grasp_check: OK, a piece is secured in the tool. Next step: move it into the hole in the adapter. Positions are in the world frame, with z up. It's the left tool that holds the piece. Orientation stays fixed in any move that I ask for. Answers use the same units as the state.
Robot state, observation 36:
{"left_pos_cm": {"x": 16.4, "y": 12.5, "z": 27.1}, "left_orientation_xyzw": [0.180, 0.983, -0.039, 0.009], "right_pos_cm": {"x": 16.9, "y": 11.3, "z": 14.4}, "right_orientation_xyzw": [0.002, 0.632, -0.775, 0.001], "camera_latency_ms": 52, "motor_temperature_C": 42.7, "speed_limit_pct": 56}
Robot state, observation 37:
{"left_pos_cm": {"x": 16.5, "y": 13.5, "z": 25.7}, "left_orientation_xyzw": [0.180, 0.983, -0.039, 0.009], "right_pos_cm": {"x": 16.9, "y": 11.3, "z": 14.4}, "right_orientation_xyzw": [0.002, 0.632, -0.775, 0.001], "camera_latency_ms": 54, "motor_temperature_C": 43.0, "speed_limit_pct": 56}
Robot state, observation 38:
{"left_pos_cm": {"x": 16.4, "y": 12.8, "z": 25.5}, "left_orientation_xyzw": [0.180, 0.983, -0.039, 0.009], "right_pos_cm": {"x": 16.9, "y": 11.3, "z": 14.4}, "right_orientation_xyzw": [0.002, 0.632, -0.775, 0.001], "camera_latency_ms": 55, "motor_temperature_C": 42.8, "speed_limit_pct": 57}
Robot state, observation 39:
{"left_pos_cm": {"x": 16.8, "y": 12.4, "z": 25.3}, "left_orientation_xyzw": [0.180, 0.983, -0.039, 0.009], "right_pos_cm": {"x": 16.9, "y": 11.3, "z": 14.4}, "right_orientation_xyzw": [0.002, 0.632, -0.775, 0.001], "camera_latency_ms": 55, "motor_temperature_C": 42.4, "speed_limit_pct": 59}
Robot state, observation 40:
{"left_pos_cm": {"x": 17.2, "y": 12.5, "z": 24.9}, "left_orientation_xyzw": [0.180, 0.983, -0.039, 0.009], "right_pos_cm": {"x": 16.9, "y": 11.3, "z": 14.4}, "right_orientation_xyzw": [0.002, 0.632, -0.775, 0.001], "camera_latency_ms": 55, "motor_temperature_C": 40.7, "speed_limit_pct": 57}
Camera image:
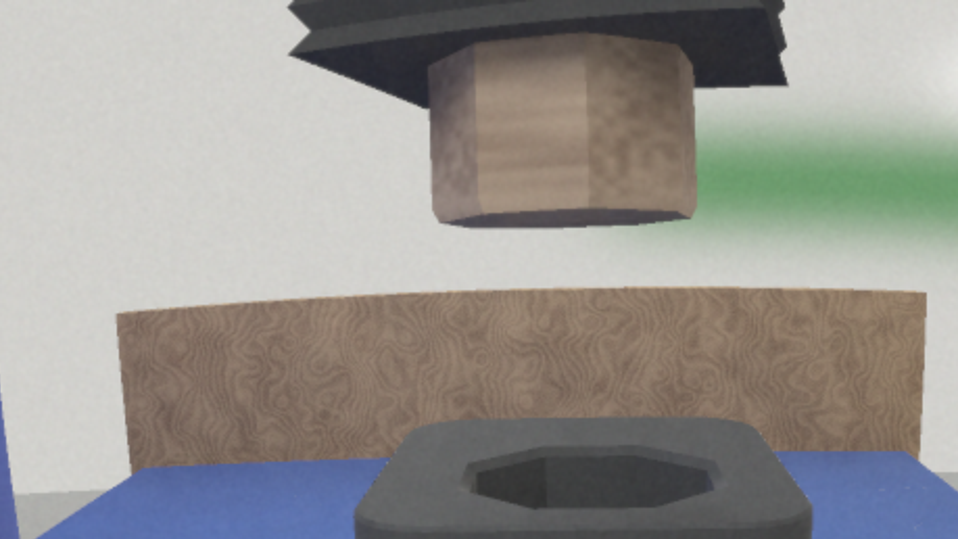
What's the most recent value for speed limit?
57%
